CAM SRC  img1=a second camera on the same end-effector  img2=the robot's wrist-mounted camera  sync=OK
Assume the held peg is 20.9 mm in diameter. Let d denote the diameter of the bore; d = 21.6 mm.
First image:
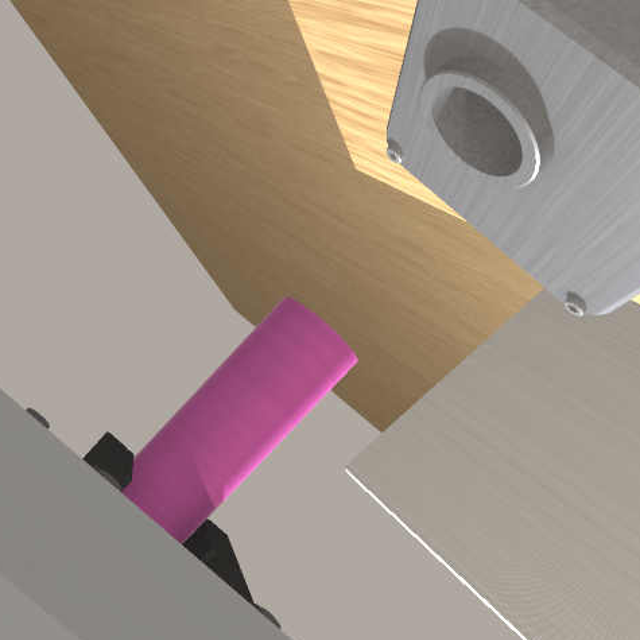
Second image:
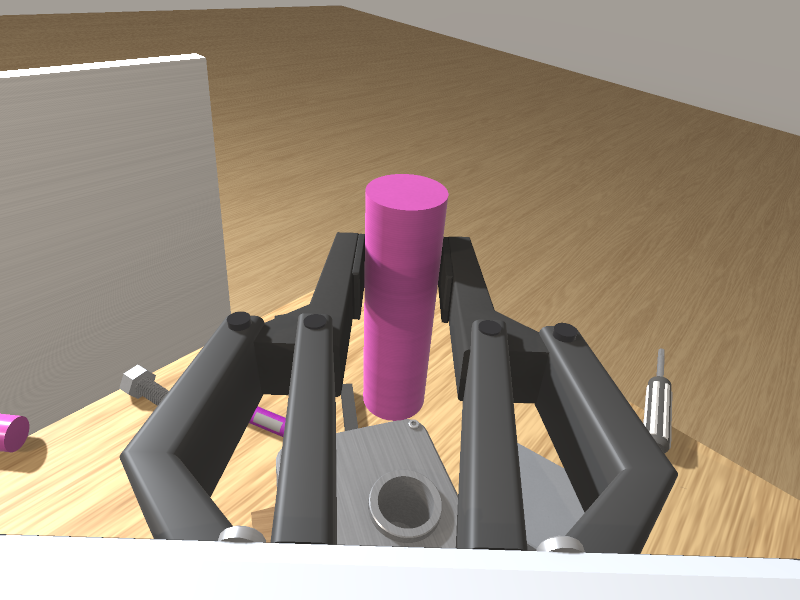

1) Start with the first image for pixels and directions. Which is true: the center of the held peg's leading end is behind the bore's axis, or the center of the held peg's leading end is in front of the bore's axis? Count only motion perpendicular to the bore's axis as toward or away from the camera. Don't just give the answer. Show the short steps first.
The first image: leading end at x=319, y=329, bore at x=475, y=133
The second image: leading end at x=393, y=396, bore at x=406, y=501
Let g be the gap along the axis, d the offset away from the first image's camera, and s the offset downward in the first image
s ≈ 8.0 mm
In the first image it looks 45.4 mm out along the axis: 0.88 g + 0.47 d - 0.01 s = 45.4
In the second image it looks 31.3 mm out along the axis: 0.53 g + 0.78 d - 0.32 s = 31.3
Solving: g = 44.7 mm, d = 13.0 mm
So: behind

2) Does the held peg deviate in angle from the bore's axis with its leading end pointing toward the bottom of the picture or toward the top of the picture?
up

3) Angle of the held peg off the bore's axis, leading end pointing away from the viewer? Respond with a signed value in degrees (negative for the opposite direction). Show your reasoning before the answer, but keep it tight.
Leading end at x=319, y=329
50 mm back along its center line: x=162, y=496
If it were straight, that would be at x=150, y=485
The difference has a component of 0.3 px away from the viewer
At about 0.65 px/mm, that's 0.3 / 0.65 = 0.5 mm
Its rear end leans asin(0.5 / 50) = 1° that way, so its leading end points toward the viewer
So: -1
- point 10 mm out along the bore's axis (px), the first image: x=435, y=169
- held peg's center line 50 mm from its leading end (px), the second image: x=401, y=276
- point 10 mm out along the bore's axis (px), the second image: x=409, y=486
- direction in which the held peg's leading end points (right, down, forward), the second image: [-0.05, 0.79, 0.61]
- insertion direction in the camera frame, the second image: [-0.12, 0.79, 0.60]
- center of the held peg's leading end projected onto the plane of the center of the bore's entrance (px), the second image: x=380, y=473
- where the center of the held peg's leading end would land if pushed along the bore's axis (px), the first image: x=478, y=184
